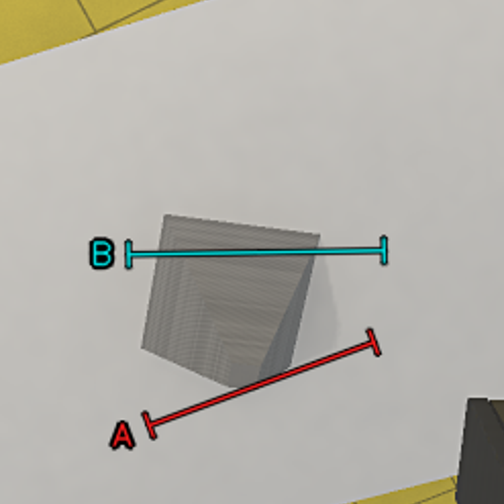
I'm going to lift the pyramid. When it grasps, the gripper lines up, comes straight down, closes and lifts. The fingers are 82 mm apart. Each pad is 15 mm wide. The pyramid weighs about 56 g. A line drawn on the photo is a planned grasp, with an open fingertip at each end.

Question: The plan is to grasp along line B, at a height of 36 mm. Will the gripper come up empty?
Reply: Yes
